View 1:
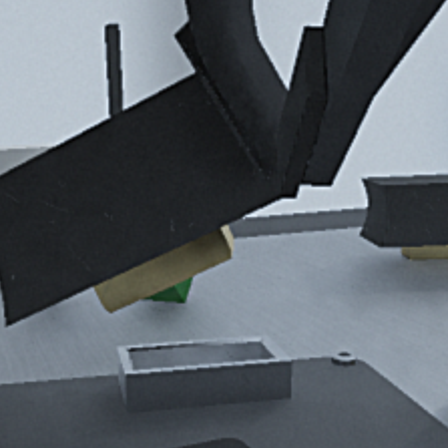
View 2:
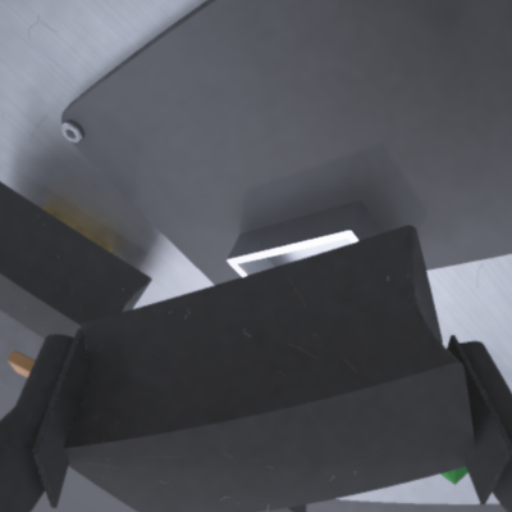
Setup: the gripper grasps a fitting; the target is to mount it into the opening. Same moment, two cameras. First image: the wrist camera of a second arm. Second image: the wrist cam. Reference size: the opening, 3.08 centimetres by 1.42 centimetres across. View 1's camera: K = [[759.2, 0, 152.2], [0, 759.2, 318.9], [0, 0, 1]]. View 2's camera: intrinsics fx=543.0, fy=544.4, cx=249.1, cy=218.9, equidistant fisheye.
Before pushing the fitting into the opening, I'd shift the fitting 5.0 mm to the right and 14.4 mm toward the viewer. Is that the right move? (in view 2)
No. That move goes the wrong way. Tilt the fitting's back end 19° to the left and 15° away from the viewer, pivoting on its leading end. Turn it 16° anticlockwise, as seen from its back end. Move the fitting 5.0 mm to the right and 14.4 mm away from the viewer. Then slide it straight in.
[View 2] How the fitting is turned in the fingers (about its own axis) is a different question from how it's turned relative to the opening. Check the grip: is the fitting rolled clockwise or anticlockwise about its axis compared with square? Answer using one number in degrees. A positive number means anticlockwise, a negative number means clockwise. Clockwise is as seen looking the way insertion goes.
25
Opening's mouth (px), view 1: [200, 353]
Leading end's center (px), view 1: [173, 280]
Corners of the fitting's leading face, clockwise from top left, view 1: [120, 299], [234, 247], [231, 258], [110, 313]
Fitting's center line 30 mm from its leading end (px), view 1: [103, 139]
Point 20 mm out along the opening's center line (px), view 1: [198, 264]
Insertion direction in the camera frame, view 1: [0.04, 0.96, 0.27]
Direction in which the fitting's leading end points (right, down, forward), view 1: [0.44, 0.87, 0.20]
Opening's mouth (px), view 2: [306, 274]
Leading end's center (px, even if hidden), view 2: [266, 307]
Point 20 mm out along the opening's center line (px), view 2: [277, 349]
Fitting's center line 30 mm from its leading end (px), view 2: [273, 457]
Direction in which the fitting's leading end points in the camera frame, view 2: [-0.01, -0.63, 0.78]
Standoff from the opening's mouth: 19.9 mm
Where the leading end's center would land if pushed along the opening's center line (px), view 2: [299, 228]
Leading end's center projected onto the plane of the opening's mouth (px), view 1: [176, 376]
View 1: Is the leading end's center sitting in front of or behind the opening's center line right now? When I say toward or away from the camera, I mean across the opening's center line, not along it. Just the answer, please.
In front
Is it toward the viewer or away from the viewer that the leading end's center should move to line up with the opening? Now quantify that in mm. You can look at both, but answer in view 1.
Away, 14.3 mm
